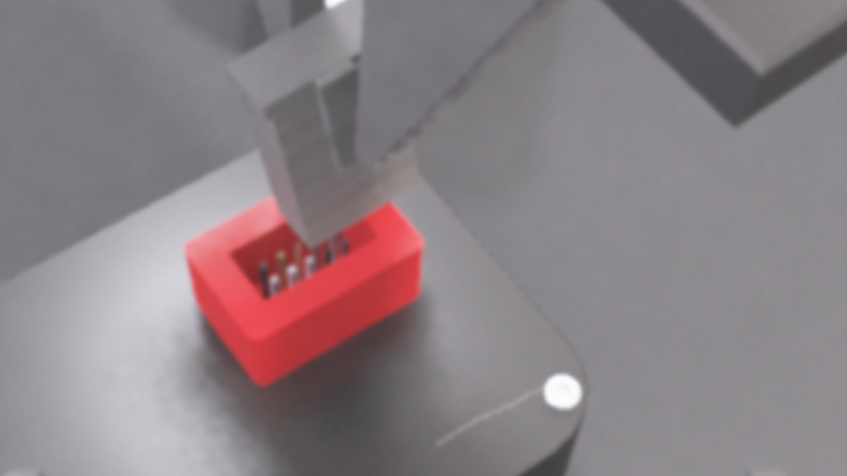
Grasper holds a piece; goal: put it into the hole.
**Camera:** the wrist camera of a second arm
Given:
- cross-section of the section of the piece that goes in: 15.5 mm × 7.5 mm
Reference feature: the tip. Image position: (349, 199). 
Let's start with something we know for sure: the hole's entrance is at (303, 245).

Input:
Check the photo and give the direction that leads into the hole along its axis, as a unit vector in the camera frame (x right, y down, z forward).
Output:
[-0.02, 0.44, 0.90]
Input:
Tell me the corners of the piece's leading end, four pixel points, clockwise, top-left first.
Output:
(278, 213), (385, 149), (420, 184), (311, 251)
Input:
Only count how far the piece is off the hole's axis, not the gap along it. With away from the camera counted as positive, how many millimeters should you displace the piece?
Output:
-5.5 mm
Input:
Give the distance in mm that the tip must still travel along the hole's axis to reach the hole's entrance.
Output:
1.3 mm
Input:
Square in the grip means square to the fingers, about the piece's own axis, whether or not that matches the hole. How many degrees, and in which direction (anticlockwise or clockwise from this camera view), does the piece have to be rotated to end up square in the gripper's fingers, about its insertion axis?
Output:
4°, anticlockwise
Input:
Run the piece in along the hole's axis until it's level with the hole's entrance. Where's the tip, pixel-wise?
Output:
(349, 205)
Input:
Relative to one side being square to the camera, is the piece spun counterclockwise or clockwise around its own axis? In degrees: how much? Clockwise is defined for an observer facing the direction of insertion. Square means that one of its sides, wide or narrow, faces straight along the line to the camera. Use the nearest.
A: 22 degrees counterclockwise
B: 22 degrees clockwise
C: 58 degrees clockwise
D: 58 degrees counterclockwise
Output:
A
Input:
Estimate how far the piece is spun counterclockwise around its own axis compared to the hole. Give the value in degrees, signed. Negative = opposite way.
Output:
-1
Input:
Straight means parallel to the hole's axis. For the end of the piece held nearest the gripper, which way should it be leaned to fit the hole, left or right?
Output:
right
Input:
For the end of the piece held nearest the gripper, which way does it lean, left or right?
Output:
left
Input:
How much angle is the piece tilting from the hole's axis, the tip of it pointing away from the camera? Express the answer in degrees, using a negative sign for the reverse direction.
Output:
-5
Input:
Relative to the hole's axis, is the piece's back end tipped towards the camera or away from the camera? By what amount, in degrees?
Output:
5 degrees away
